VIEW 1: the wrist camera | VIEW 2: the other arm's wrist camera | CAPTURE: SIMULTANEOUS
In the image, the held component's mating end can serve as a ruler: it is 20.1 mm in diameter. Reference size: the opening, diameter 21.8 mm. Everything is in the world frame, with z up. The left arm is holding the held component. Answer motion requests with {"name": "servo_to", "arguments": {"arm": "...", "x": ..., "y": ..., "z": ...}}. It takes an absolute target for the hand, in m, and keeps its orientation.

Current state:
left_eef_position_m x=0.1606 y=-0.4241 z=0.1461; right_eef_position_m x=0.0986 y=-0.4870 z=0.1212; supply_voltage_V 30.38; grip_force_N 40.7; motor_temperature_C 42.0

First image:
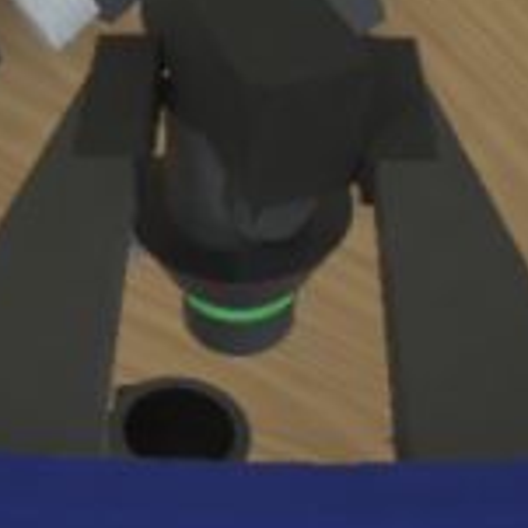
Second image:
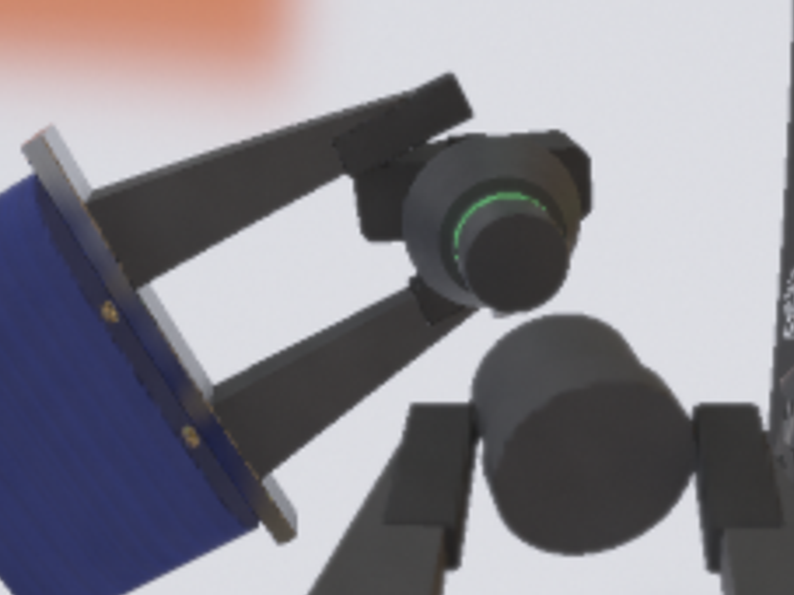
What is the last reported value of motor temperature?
42.0 C

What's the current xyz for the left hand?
x=0.1606 y=-0.4241 z=0.1461
